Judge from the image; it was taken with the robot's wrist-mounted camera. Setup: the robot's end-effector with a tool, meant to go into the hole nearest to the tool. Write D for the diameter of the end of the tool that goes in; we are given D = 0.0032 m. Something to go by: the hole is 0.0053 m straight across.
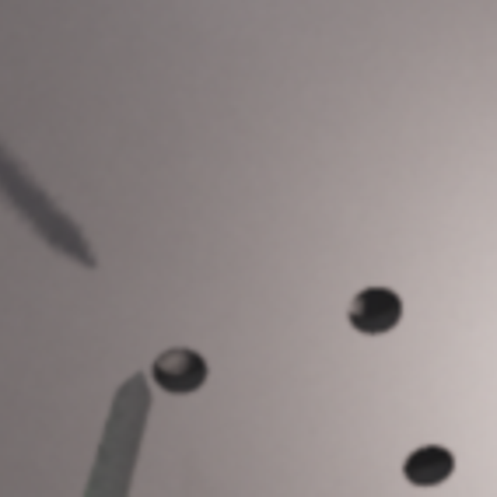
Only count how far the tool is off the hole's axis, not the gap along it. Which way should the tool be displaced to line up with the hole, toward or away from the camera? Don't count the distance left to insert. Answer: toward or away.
away
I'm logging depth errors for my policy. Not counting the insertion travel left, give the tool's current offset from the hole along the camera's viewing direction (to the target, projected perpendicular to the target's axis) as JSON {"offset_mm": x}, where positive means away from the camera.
{"offset_mm": -4.9}
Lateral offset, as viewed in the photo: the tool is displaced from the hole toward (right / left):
Left
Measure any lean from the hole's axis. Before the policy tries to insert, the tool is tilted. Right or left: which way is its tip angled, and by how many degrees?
Right, 4 degrees
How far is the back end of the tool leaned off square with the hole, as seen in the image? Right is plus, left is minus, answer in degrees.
-4°
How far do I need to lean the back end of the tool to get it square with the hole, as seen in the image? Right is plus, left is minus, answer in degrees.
4°
